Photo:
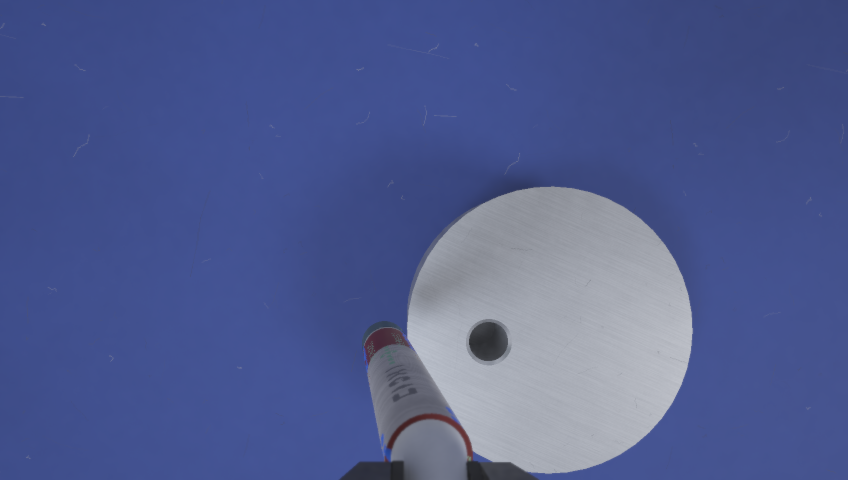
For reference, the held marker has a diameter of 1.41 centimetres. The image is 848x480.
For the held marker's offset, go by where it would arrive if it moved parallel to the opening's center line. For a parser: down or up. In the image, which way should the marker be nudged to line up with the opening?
down
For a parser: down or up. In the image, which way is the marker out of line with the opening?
up
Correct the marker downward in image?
Yes
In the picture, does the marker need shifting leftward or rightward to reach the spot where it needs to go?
It needs shifting rightward.
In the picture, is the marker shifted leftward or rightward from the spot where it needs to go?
It's shifted leftward.
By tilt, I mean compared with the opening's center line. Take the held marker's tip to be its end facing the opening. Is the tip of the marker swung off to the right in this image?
No.
